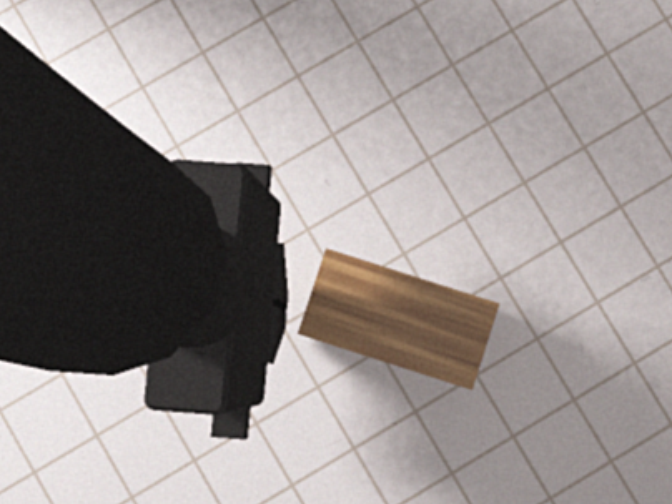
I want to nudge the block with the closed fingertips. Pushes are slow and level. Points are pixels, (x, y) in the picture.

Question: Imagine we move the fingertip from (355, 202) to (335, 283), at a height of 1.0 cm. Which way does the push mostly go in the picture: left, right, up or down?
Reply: down

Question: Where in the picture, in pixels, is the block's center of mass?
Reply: (400, 320)

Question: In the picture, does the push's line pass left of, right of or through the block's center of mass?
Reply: Left of it

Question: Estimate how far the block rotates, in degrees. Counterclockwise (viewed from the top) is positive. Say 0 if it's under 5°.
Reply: 25
